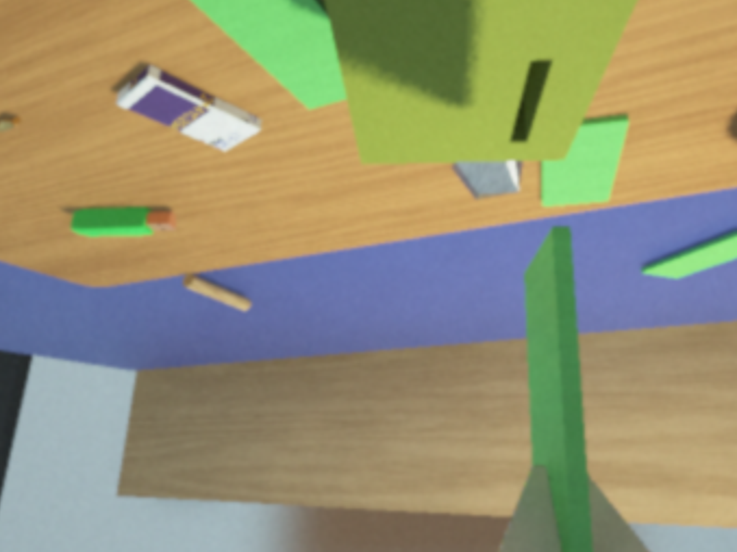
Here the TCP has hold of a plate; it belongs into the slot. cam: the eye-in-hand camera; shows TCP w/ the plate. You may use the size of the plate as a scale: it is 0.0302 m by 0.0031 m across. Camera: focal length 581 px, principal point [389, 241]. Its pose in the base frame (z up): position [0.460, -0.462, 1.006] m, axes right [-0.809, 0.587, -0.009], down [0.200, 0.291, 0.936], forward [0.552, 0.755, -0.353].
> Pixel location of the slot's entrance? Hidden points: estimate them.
[528, 106]
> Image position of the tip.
[544, 252]
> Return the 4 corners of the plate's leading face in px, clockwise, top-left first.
[552, 225], [570, 226], [538, 272], [524, 272]
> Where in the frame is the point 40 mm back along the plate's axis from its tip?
[556, 474]
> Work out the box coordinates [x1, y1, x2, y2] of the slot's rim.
[509, 59, 552, 142]
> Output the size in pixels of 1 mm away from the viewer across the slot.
2.5
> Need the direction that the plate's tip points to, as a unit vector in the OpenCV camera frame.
[0.03, -0.95, 0.31]
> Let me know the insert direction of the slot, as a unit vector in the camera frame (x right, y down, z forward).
[0.01, -0.94, 0.35]
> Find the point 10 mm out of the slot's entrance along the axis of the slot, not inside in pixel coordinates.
[532, 146]
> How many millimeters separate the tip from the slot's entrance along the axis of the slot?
35 mm
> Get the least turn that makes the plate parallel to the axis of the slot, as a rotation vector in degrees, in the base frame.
[1, -3, 0]
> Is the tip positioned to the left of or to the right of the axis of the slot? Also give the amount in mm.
Right, 1 mm
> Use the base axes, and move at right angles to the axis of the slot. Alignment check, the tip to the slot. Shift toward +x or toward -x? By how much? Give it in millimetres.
+x, 1 mm
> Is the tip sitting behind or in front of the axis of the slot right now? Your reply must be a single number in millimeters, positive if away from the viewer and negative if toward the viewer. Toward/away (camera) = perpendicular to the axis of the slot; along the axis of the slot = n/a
-3
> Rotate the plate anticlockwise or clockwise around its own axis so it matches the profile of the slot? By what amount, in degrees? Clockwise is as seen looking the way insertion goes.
0°
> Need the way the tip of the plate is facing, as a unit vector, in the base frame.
[-0.05, -0.02, -1.00]
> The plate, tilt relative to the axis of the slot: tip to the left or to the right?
Right
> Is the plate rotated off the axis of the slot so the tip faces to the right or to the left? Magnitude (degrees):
Right, 2°
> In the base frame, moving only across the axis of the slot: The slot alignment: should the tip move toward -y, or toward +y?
+y
